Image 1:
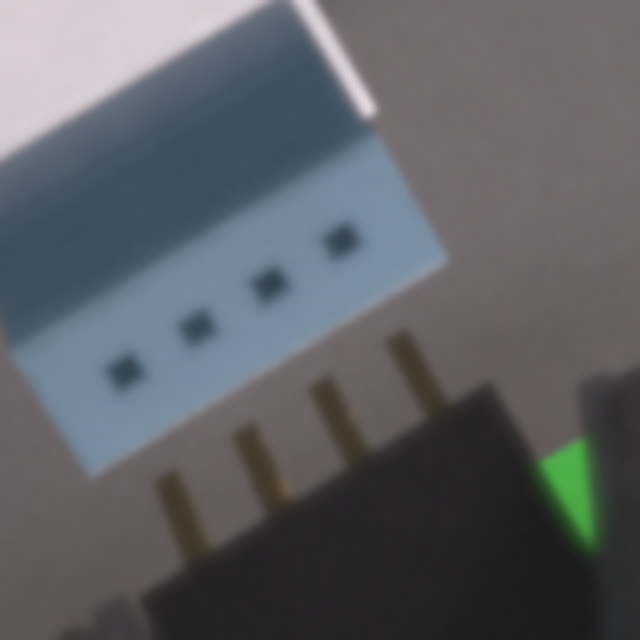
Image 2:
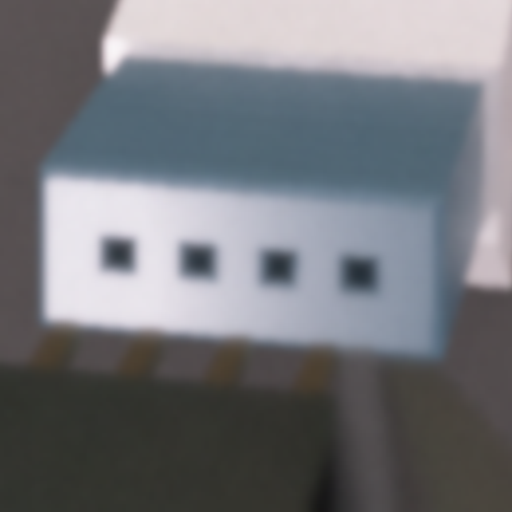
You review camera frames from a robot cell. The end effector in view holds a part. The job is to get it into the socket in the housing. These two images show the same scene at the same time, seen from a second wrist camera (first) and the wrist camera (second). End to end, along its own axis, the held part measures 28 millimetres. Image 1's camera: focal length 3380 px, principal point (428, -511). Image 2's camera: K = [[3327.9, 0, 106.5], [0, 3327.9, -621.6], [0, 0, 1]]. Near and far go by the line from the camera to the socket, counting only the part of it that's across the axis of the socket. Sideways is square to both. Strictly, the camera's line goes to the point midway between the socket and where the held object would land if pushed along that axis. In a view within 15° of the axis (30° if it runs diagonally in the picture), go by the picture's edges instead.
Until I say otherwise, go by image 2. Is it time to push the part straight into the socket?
Yes. It's lined up and straight, so push it straight in.
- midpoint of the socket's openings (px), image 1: (234, 309)
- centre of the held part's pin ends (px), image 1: (286, 414)
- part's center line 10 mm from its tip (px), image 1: (348, 545)
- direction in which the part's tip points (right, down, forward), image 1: [-0.27, -0.23, 0.94]
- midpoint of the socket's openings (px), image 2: (237, 265)
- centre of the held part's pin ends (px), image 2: (195, 343)
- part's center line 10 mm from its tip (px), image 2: (144, 445)
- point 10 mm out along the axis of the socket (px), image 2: (193, 353)
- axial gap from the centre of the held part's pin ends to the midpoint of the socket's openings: 0.91 cm
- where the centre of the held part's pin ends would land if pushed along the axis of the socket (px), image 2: (235, 263)
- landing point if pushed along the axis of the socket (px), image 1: (237, 309)

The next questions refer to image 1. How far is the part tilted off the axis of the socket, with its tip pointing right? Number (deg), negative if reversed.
0
